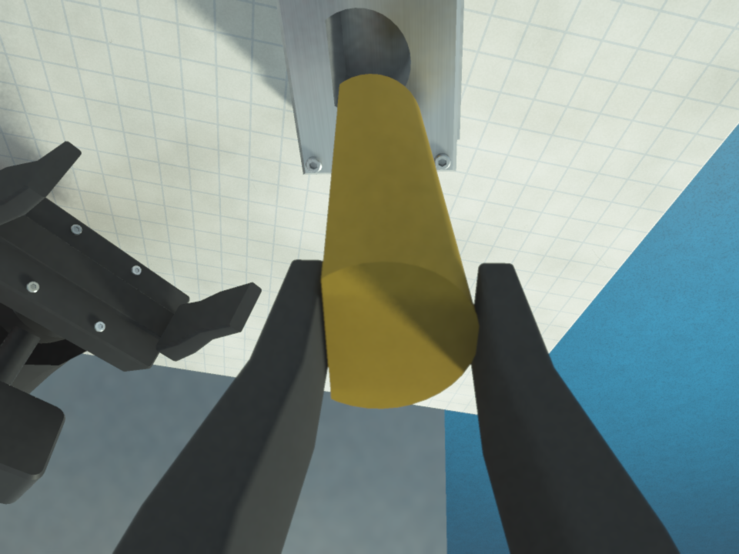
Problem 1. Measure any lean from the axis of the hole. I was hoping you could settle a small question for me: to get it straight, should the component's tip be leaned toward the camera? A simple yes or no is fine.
Yes
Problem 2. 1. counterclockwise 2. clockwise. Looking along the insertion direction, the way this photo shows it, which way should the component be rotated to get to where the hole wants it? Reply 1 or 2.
1
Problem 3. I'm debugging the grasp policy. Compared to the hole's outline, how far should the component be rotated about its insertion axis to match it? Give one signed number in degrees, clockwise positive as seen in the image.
-2.9°
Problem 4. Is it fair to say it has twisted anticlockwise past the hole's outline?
No
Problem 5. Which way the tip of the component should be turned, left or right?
It should be turned to the right.
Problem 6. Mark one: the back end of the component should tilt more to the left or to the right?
left
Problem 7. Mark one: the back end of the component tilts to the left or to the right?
right
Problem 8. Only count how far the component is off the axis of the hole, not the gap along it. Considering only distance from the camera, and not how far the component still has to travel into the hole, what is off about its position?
It is too far from the camera
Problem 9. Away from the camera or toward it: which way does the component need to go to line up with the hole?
toward
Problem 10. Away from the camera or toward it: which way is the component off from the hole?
away
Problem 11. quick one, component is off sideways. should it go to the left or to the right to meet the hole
to the left
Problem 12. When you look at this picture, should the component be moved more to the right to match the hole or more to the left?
left
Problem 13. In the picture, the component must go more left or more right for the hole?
More left
